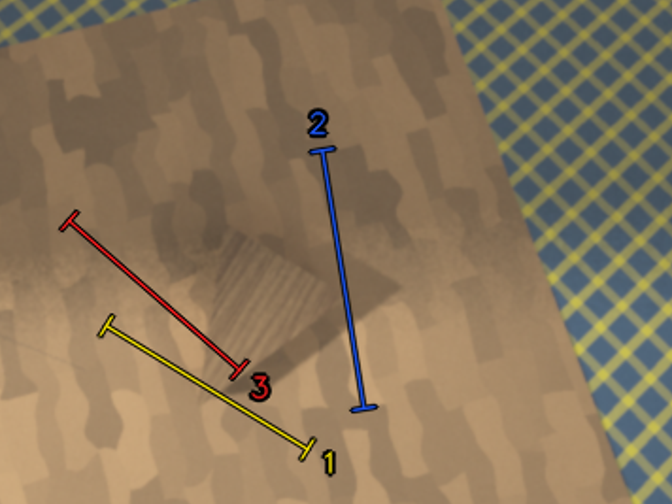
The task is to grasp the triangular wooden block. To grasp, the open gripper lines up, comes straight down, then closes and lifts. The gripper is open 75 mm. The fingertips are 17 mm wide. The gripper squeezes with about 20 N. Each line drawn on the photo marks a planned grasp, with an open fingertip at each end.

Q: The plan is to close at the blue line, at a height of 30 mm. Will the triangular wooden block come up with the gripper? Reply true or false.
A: false
